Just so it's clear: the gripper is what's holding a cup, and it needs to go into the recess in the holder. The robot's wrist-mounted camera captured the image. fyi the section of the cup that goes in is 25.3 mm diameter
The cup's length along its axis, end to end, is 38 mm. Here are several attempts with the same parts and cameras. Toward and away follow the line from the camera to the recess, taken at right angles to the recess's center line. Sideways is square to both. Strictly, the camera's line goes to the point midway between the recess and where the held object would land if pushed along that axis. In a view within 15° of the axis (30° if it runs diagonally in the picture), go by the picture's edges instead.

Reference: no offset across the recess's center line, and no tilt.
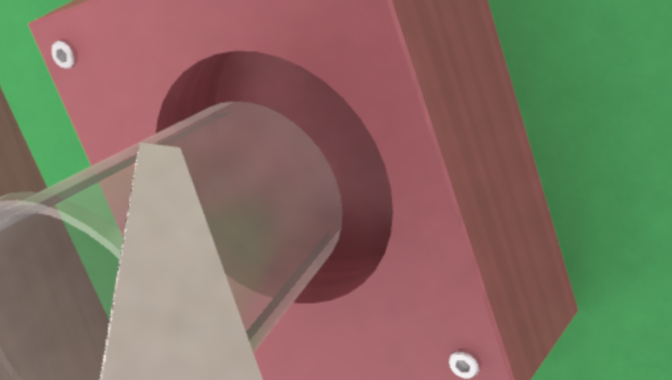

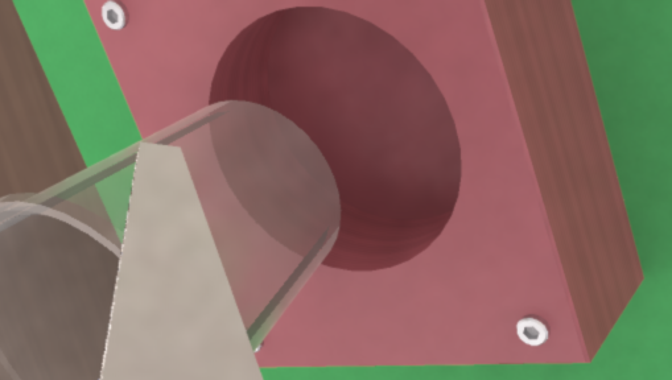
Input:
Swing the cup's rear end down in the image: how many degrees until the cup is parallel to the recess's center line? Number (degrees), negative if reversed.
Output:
-1

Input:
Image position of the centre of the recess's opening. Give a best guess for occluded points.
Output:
(326, 146)

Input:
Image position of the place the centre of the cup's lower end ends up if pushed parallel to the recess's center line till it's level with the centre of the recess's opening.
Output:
(279, 170)

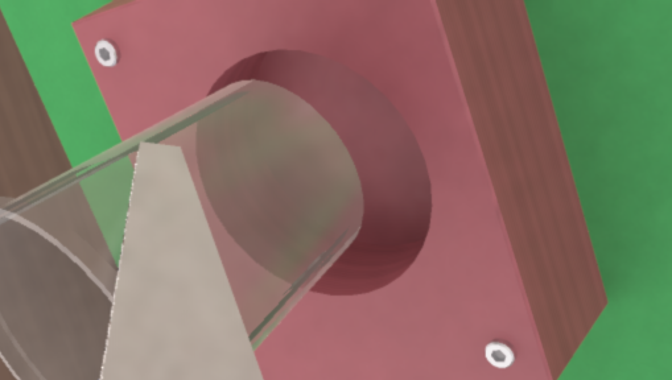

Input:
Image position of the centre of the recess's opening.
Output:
(306, 179)

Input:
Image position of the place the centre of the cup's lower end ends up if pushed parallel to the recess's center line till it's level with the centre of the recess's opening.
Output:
(319, 140)

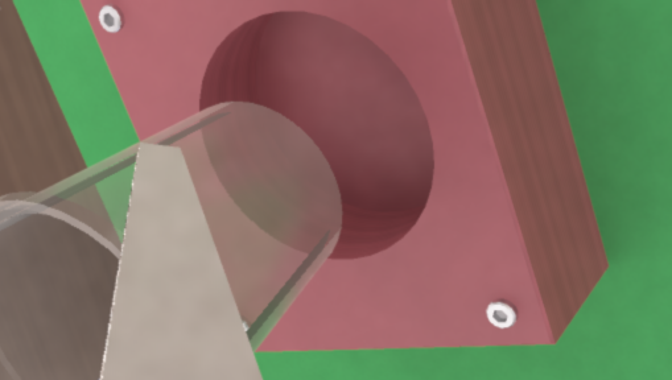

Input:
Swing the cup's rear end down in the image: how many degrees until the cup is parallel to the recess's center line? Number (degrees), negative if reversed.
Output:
0

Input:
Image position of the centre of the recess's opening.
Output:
(309, 142)

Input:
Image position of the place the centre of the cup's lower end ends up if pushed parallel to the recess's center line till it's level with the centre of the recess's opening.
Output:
(305, 152)

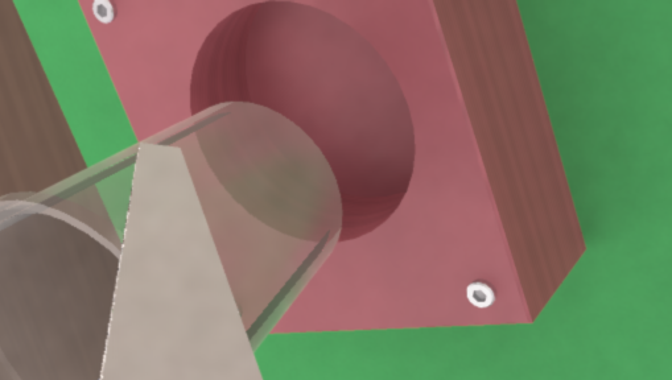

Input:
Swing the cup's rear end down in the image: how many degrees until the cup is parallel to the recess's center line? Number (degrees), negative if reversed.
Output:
0

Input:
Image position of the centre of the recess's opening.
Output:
(295, 128)

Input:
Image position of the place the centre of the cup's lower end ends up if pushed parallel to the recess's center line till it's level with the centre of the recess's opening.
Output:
(319, 140)

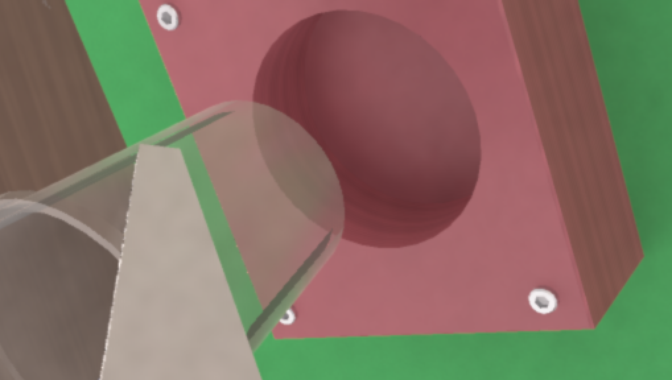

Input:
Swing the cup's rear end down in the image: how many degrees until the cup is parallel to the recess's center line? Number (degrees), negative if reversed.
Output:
0

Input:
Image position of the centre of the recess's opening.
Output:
(359, 135)

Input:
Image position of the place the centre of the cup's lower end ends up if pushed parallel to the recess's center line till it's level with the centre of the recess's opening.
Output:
(346, 121)

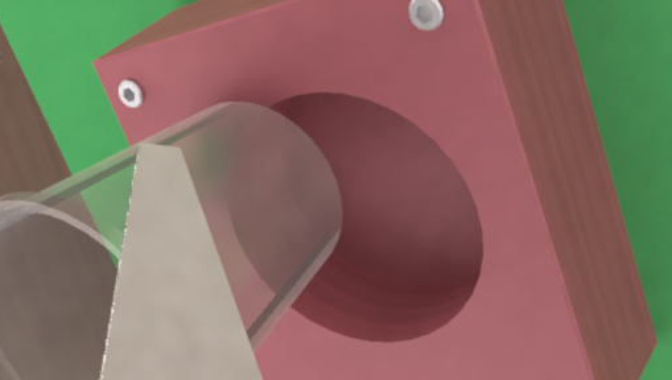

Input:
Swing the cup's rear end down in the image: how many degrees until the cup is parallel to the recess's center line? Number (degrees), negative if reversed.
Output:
2

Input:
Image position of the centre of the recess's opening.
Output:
(346, 224)

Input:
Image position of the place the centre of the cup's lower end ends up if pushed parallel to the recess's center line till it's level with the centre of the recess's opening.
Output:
(270, 179)

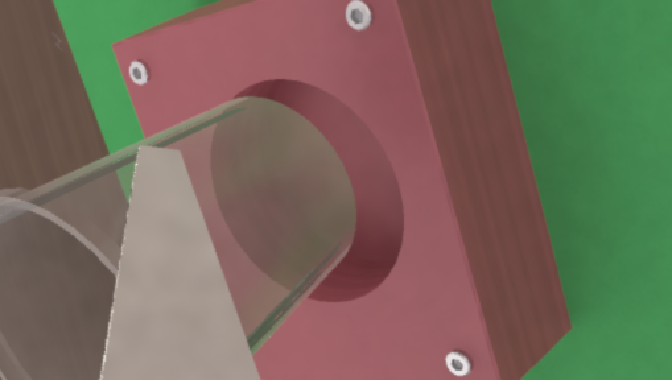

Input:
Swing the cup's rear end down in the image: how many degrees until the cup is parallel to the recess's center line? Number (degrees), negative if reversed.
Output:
-3

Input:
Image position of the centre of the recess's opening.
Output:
(301, 195)

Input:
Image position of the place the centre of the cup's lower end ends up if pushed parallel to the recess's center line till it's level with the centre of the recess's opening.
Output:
(368, 131)
